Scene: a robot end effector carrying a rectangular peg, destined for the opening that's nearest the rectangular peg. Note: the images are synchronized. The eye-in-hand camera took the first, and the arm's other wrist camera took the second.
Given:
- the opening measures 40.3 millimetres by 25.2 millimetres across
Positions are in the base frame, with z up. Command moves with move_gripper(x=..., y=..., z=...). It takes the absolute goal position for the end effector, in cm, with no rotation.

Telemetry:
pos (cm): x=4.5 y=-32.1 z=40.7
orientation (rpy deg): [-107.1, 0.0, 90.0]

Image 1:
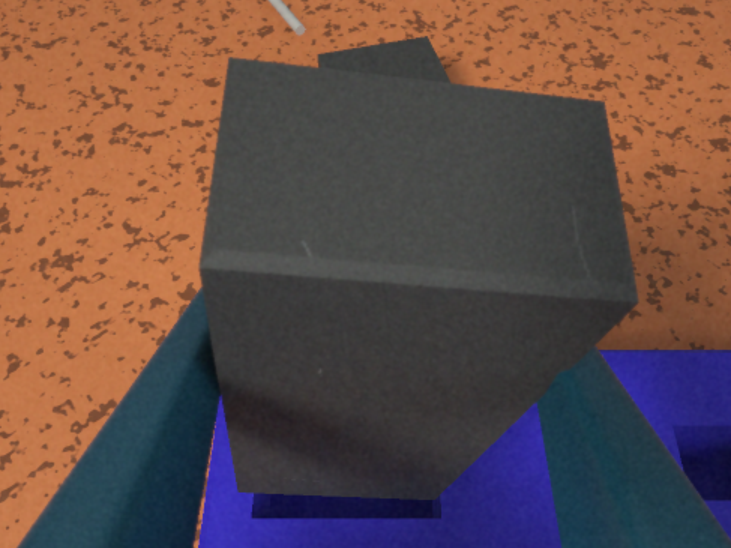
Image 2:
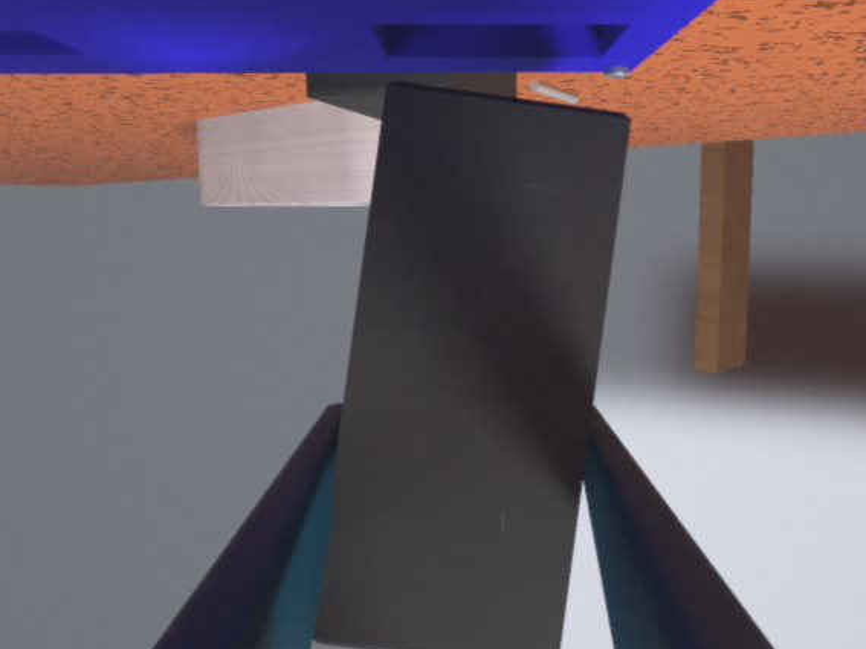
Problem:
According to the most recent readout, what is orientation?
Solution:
[-107.1, 0.0, 90.0]

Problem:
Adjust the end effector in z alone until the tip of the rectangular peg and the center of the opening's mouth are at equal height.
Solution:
move_gripper(x=4.5, y=-32.1, z=39.5)
